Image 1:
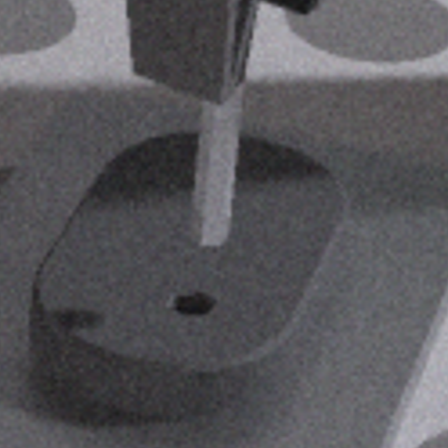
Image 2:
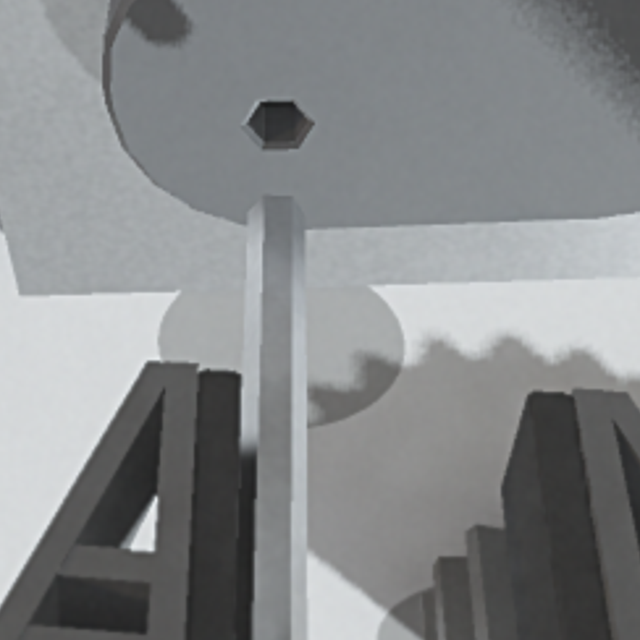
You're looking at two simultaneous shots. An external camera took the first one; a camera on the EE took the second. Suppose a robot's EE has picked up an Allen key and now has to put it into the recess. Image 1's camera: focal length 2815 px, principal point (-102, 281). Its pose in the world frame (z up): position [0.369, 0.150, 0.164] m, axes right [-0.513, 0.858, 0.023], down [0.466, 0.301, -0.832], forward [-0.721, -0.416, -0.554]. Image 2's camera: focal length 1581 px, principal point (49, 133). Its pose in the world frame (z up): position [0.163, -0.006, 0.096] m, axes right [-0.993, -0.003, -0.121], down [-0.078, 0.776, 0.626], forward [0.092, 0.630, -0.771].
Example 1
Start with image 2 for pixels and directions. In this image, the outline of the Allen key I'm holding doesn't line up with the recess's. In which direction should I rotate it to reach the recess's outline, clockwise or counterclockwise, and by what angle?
Counterclockwise, 8°.

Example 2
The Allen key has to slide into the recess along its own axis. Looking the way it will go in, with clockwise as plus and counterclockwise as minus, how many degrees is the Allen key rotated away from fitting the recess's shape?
+8°

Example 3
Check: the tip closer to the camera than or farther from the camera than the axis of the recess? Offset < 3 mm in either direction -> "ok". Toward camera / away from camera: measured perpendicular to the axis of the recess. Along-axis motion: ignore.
ok

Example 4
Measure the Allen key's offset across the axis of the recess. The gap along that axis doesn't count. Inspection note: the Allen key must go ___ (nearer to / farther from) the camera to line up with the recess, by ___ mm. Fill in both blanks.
Nearer to, 1 mm
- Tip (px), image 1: (208, 238)
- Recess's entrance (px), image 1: (191, 302)
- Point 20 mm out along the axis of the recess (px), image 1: (208, 125)
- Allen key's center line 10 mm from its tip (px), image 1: (217, 149)
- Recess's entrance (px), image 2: (277, 125)
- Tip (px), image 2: (276, 211)
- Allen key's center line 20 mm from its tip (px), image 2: (273, 451)
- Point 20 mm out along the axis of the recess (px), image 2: (274, 336)
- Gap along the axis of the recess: 8 mm
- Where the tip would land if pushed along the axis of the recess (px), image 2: (278, 137)
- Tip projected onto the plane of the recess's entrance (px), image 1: (202, 305)

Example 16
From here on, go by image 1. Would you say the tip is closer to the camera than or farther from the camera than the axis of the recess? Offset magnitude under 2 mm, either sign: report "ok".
ok
